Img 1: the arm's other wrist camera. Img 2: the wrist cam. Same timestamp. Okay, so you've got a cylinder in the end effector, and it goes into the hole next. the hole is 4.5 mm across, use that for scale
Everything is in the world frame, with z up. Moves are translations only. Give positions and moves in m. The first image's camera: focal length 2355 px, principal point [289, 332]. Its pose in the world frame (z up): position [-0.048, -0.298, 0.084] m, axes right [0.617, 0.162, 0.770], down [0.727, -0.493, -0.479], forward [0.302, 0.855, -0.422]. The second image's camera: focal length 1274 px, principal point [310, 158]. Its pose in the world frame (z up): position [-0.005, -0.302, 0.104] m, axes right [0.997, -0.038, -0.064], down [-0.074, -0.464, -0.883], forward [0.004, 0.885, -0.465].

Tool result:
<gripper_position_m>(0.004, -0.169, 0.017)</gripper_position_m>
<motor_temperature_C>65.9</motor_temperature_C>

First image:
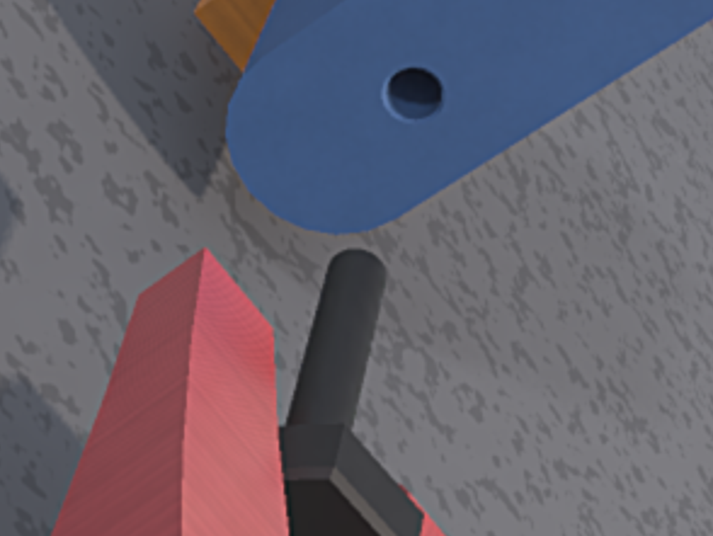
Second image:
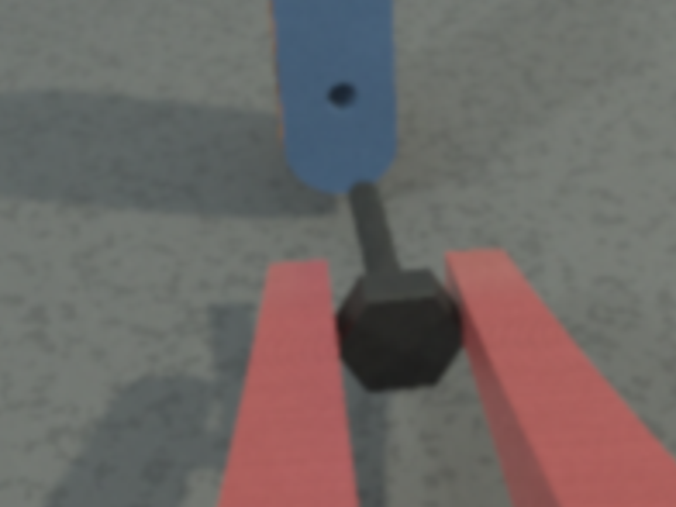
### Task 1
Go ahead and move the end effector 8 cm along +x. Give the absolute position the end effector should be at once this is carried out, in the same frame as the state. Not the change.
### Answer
(0.084, -0.169, 0.017)
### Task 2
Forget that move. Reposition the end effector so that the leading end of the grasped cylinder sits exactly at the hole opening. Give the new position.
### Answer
(0.003, -0.142, 0.019)
